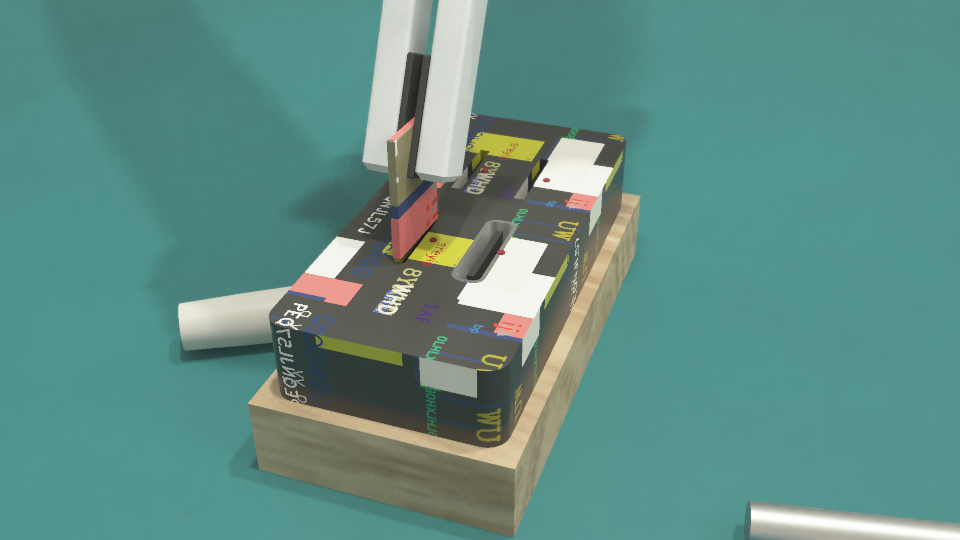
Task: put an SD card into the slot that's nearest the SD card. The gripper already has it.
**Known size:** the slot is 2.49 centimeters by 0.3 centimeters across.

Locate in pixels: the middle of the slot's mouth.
(417, 237)

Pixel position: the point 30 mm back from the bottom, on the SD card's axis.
(411, 130)

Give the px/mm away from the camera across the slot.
2.0

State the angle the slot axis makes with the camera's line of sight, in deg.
58.5 deg

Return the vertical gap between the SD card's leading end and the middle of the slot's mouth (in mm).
1 mm

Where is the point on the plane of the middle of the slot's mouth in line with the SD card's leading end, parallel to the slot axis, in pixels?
(416, 240)

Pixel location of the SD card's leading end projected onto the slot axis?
(417, 235)

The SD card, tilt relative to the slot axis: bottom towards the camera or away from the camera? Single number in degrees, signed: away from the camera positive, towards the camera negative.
-2.9

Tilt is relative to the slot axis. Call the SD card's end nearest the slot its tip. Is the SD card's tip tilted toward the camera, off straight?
Yes.

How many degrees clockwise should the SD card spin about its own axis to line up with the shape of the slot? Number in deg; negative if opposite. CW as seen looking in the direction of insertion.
-1.2
